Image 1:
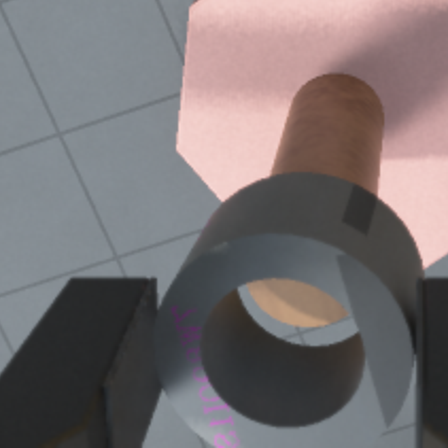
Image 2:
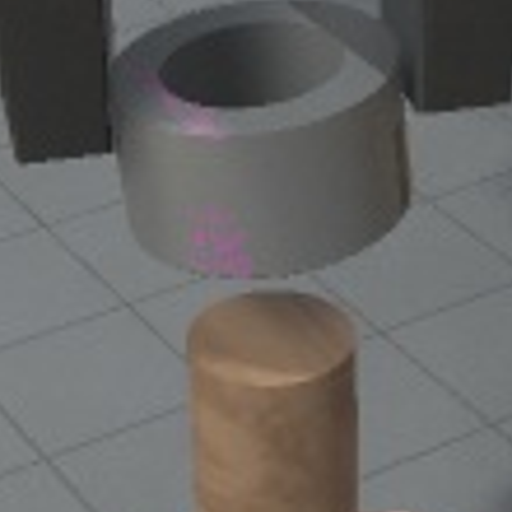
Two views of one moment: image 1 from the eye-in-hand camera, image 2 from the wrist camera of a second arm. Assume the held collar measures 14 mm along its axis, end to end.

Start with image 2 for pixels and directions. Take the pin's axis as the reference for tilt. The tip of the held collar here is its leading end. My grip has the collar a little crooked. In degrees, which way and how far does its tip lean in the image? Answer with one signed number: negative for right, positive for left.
-5°
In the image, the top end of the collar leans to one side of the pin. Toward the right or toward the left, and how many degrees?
Toward the left, 5°
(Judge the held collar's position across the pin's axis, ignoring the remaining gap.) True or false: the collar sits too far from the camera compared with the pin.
True
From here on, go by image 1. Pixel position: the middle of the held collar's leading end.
[309, 279]
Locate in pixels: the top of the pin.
[307, 270]
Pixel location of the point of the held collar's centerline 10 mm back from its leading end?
[290, 330]
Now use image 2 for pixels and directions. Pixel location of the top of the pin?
[271, 336]
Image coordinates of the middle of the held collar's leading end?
[270, 203]
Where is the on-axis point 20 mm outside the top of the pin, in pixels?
[265, 141]
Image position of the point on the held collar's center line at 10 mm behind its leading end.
[257, 105]
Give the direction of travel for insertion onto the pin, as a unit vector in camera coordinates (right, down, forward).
[0.01, 0.89, 0.45]
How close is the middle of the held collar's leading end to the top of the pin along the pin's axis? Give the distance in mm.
10.6 mm
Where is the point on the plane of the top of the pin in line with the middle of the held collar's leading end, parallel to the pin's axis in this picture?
[273, 302]
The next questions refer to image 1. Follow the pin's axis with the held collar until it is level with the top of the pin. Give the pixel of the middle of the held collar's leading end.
[318, 231]
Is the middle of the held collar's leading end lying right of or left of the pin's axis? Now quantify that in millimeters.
Right, 0.3 mm
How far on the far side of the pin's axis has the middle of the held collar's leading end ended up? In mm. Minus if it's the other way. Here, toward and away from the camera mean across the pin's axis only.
-5.4
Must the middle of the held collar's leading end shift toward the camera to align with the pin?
No
